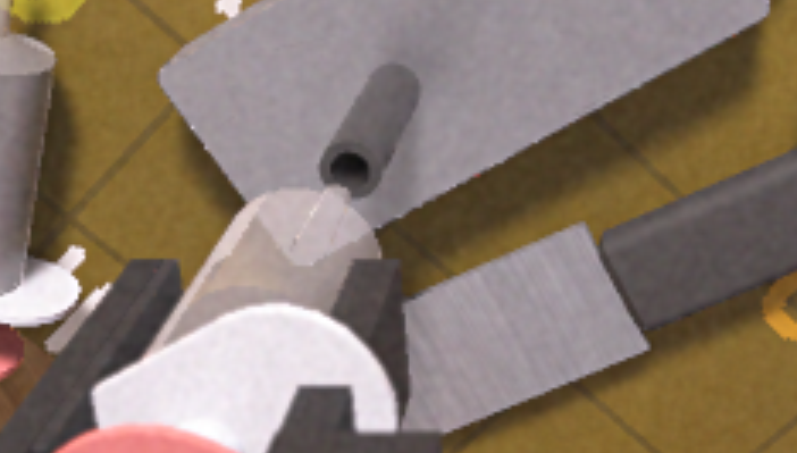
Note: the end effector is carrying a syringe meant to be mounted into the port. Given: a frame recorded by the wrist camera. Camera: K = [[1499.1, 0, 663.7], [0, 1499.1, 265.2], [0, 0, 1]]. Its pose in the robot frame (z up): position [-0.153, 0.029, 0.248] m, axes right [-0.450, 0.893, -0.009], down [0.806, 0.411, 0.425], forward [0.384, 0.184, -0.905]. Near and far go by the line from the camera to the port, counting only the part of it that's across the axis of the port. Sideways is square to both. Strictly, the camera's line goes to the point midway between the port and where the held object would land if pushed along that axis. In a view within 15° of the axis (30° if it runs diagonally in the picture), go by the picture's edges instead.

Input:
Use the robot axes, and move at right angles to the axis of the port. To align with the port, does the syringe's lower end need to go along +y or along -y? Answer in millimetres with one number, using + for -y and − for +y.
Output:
0.2
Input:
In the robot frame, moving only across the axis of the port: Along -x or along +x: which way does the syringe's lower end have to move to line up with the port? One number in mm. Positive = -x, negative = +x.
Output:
-1.2
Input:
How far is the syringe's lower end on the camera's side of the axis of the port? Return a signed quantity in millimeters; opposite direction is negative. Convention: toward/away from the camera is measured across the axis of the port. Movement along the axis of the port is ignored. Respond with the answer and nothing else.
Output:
1.2
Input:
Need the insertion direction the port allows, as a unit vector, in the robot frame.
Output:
[0.00, 0.00, -1.00]
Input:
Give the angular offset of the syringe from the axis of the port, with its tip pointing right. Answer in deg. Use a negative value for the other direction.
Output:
0
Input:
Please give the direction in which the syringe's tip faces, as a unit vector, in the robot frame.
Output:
[0.00, -0.01, -1.00]
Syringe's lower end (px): (336, 197)
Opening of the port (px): (350, 170)
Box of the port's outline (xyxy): [330, 152, 370, 188]
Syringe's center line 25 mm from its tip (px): (295, 277)
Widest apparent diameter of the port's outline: 40 px
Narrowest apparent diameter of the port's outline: 36 px
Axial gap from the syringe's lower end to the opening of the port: 12.2 mm
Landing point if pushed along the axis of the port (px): (354, 164)
